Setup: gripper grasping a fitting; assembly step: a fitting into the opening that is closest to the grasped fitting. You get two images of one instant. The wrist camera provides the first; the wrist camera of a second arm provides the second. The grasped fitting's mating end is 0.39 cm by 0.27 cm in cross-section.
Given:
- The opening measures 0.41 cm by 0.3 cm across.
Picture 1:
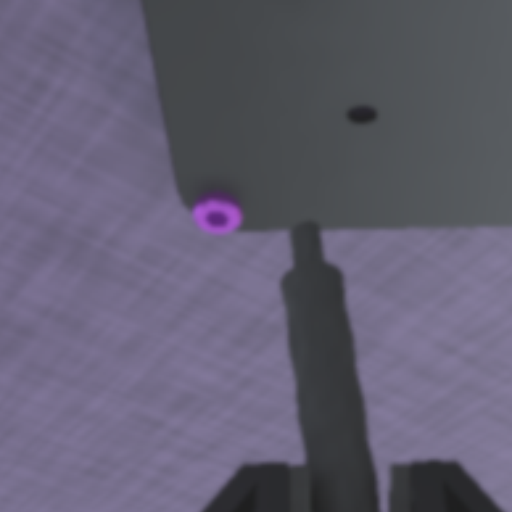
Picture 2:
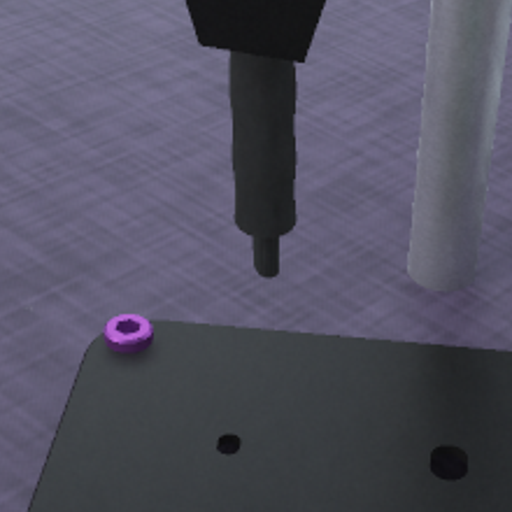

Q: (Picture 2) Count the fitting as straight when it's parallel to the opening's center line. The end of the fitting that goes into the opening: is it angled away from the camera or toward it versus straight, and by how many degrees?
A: Away from the camera, 6.7°
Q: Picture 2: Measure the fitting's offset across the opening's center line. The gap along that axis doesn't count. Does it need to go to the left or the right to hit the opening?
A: left
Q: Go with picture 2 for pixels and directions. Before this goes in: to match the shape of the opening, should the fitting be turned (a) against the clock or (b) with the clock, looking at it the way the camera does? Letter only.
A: b
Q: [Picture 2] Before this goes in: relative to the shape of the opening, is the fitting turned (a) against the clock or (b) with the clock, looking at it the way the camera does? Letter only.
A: a
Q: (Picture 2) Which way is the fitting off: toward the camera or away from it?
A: Away from the camera, 7 mm.
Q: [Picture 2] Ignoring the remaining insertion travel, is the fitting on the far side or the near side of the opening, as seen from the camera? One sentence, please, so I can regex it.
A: It is on the far side.
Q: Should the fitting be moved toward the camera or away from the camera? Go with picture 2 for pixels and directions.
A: toward the camera
